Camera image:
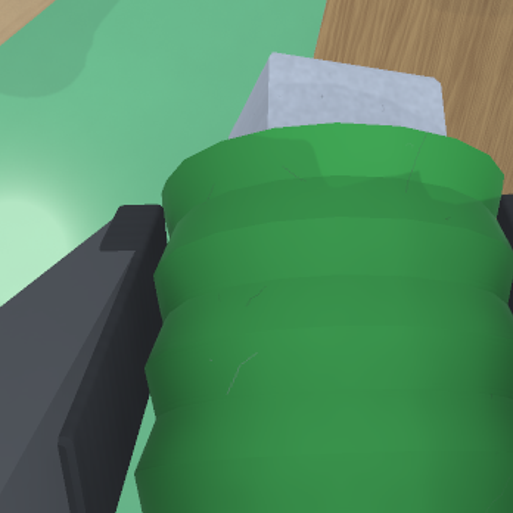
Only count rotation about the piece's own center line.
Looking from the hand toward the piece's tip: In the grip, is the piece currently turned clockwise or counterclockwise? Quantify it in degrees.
Clockwise, 19 deg
